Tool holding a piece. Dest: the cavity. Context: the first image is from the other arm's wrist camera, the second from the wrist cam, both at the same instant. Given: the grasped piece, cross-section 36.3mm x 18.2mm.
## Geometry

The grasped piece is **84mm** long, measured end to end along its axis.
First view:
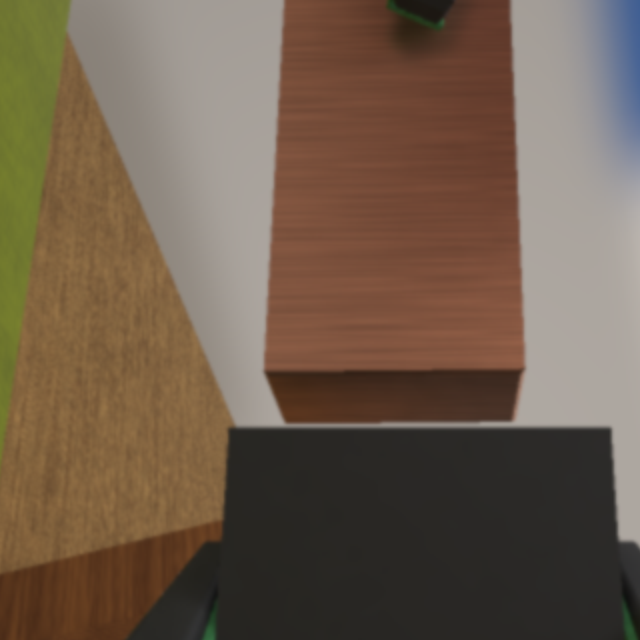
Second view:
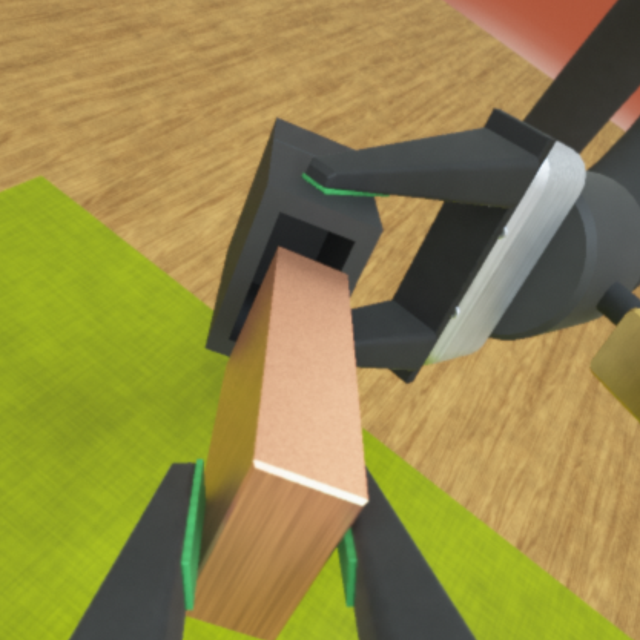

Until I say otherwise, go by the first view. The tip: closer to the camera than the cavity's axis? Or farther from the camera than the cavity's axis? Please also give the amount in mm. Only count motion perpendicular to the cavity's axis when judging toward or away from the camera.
0.1 mm closer
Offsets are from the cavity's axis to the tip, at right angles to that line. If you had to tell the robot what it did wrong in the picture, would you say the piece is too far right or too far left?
I'd say it's too far left.
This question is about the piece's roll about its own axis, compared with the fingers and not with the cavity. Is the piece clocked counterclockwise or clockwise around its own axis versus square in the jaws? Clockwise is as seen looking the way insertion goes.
Clockwise
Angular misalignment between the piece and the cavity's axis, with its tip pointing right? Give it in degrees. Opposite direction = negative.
0
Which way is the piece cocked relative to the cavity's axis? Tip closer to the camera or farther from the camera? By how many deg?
1 degree closer
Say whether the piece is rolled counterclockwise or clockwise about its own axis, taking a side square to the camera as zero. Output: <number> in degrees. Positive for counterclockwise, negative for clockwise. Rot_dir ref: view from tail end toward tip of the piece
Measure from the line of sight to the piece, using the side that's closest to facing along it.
-3
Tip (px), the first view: [397, 400]
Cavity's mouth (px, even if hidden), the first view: [419, 466]
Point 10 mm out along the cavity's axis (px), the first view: [419, 402]
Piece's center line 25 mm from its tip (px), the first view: [397, 253]
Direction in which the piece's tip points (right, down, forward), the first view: [0.00, 0.95, -0.31]
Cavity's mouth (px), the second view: [289, 292]
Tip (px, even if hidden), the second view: [284, 321]
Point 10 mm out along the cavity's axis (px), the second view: [288, 309]
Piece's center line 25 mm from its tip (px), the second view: [280, 371]
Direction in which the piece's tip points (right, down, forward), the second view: [0.05, -0.56, 0.83]
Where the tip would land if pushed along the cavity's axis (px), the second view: [284, 303]
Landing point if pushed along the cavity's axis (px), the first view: [396, 466]
